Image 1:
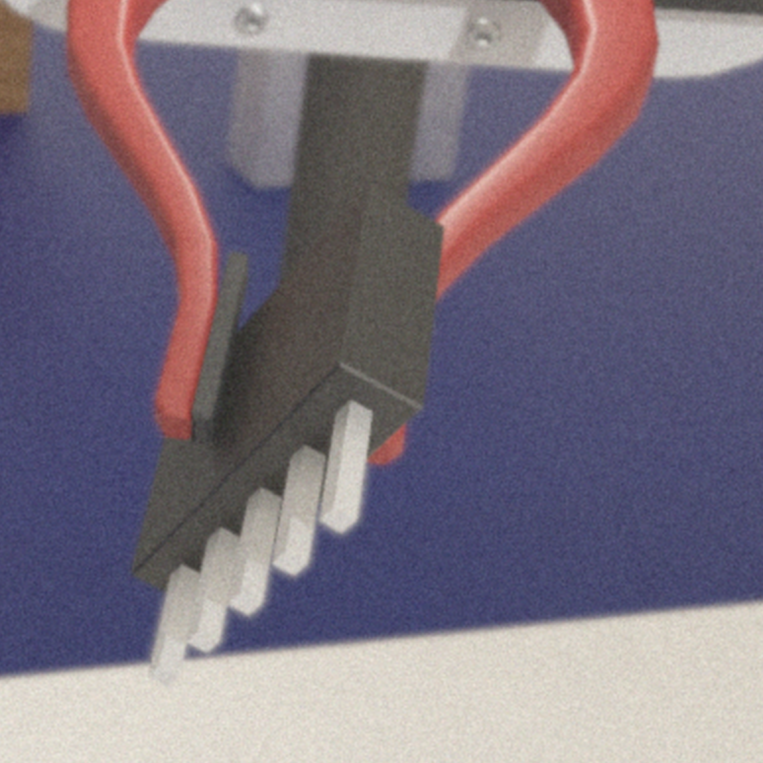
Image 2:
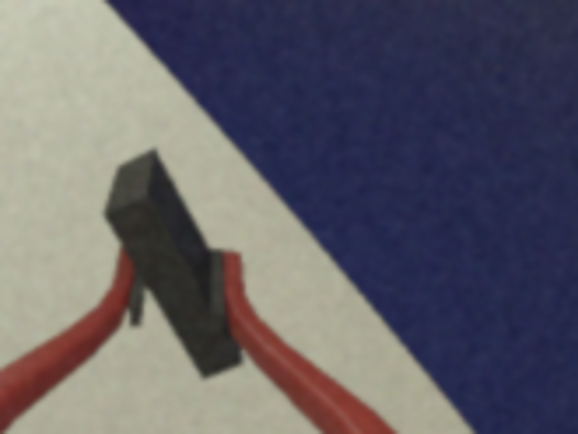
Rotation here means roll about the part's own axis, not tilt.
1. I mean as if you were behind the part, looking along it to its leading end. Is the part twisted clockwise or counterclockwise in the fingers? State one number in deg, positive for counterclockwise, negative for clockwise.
30

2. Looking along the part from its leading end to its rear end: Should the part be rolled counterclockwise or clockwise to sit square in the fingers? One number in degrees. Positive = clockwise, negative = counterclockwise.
-30

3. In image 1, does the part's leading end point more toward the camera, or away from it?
Toward

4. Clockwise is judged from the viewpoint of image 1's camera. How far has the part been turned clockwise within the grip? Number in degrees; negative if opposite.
30

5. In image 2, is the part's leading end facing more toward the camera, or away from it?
Away

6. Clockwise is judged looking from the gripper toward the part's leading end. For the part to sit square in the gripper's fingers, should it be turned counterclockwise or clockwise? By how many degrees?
Clockwise, 30°
